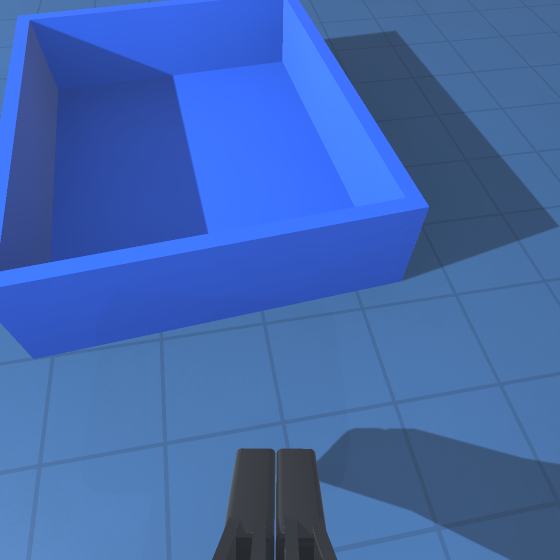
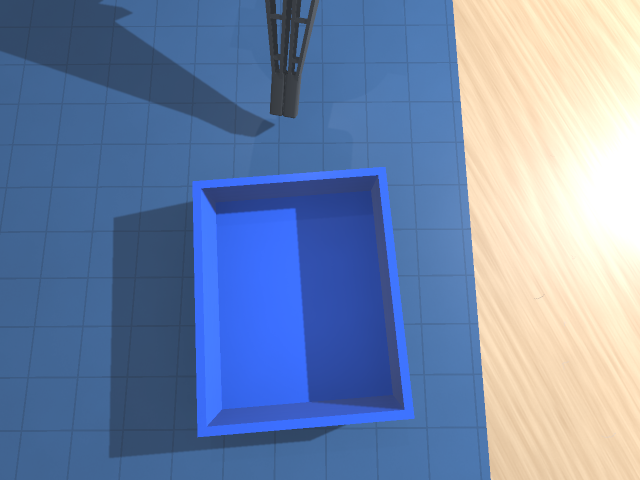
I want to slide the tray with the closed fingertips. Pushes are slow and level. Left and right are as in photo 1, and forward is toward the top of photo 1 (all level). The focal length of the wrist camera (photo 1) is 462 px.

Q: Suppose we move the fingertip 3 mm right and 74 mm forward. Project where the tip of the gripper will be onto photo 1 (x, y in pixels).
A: [287, 195]

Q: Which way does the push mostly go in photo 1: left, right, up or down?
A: up

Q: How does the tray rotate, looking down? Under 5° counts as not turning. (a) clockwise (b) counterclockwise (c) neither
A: b
